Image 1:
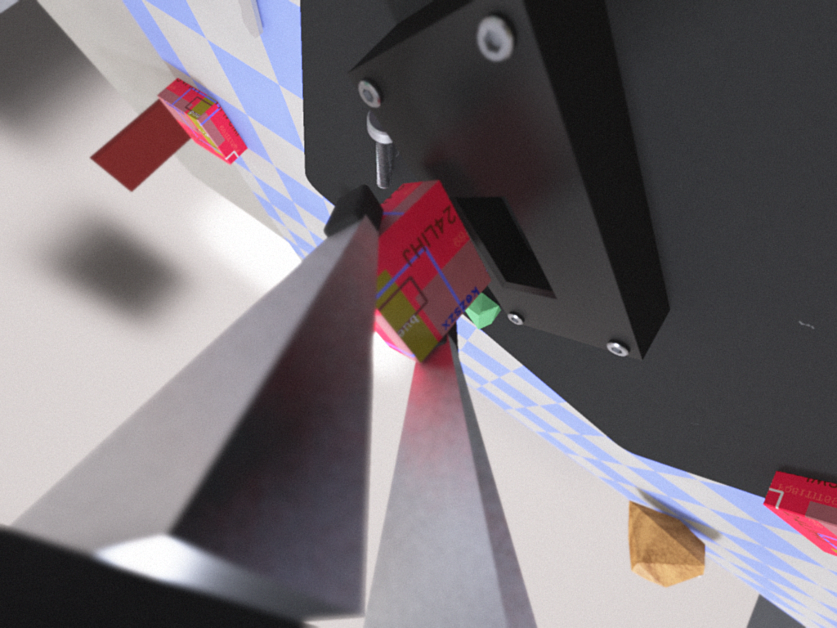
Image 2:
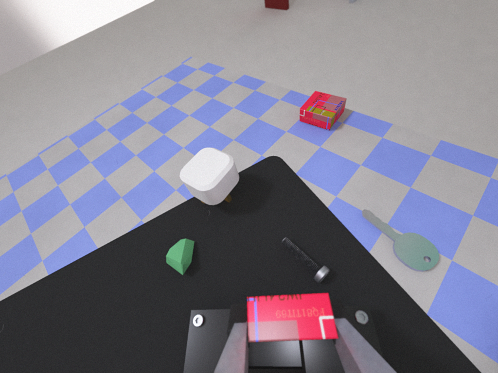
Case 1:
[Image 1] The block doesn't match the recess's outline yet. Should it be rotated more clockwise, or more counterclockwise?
It should be rotated more clockwise.
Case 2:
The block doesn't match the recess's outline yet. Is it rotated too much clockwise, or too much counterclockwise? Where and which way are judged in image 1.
It's rotated too much counterclockwise.
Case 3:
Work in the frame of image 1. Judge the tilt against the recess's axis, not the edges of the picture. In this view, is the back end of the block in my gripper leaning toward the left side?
Yes
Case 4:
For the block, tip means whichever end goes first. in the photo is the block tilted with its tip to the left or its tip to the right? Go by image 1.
right
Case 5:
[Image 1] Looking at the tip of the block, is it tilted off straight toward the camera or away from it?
Away
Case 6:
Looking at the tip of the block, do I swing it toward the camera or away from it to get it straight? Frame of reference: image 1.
Toward
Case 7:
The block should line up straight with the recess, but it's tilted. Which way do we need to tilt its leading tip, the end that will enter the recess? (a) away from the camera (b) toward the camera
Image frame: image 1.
b
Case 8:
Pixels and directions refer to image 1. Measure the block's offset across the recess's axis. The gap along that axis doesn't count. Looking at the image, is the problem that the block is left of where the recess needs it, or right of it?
It's left of it.
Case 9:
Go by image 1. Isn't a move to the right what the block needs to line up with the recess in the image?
Yes
